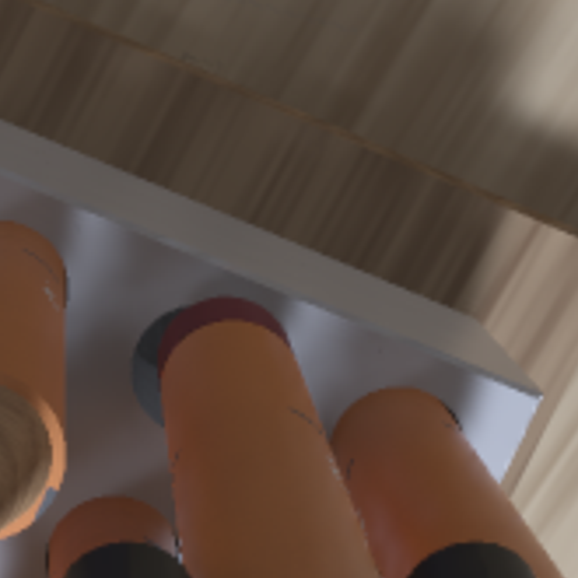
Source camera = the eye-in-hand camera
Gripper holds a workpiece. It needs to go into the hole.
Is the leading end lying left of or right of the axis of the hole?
right
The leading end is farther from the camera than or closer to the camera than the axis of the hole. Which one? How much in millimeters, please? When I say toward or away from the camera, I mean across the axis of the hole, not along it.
closer, 3 mm
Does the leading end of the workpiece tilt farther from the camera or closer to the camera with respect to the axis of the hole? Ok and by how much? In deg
closer, 1 deg
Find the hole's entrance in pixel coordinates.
(199, 371)
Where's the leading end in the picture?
(224, 358)
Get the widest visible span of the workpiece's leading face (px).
119 px
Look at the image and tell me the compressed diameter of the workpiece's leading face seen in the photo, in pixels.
112 px
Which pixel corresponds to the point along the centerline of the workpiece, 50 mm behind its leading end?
(265, 521)
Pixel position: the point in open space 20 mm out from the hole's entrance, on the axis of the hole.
(213, 420)
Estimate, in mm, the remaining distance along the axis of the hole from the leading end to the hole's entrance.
6 mm
